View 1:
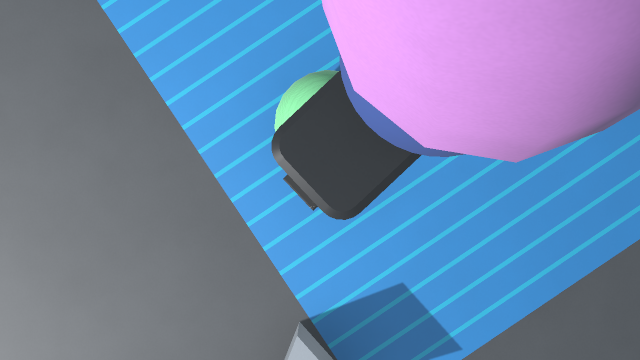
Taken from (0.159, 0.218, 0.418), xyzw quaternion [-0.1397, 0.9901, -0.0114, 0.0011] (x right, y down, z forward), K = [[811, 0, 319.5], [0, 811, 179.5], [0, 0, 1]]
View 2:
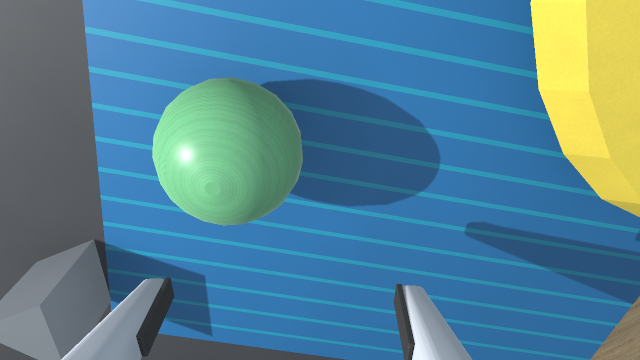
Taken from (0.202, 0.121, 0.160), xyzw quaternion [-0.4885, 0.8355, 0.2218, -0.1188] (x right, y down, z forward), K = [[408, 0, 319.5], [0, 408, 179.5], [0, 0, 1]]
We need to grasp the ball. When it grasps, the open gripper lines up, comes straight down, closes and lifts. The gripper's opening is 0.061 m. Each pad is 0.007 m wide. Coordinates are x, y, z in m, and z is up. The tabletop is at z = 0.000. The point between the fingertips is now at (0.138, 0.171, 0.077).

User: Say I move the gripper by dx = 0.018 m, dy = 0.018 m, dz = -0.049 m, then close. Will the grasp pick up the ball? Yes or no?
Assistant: Yes

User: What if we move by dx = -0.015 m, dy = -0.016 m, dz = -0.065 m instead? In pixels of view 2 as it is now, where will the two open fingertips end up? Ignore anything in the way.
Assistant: (277, 184) and (423, 188)

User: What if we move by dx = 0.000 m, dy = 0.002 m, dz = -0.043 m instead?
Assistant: (207, 205) and (372, 209)
